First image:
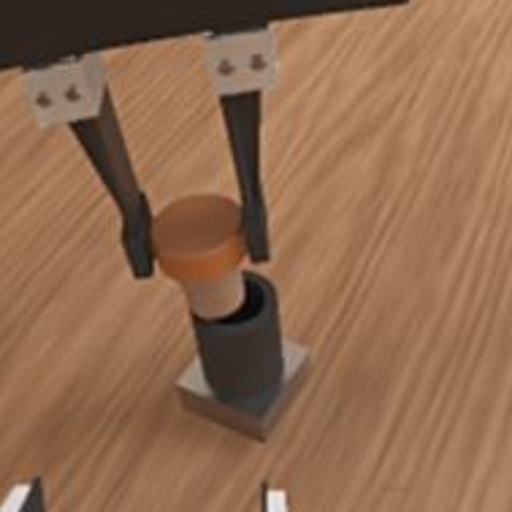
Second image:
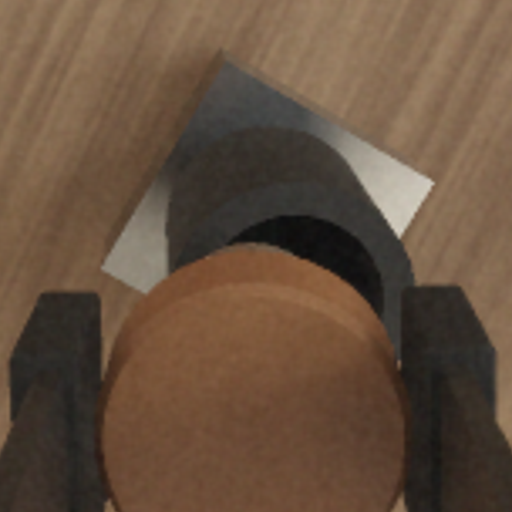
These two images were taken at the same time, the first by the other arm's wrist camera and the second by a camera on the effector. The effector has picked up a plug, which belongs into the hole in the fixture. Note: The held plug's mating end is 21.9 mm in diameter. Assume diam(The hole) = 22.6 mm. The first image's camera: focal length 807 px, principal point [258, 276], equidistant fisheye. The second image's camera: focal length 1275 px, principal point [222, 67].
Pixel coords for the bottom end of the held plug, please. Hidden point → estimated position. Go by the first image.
[215, 296]
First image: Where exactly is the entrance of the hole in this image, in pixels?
[233, 300]
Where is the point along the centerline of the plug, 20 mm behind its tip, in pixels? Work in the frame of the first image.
[204, 254]
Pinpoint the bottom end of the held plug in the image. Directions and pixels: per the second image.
[250, 319]
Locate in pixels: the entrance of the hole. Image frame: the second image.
[293, 304]
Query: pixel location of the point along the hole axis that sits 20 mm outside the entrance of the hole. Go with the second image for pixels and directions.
[313, 365]
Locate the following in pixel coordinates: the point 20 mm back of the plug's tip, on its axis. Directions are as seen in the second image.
[252, 385]
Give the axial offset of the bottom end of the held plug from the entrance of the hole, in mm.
3
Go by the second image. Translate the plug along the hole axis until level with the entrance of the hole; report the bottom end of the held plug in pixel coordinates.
[248, 310]
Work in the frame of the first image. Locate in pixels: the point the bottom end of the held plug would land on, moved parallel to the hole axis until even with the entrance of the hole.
[217, 303]
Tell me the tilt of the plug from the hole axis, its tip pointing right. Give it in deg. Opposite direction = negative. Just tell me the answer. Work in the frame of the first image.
3.9
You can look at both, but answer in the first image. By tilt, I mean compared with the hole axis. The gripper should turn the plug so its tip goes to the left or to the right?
So the tip goes to the left.
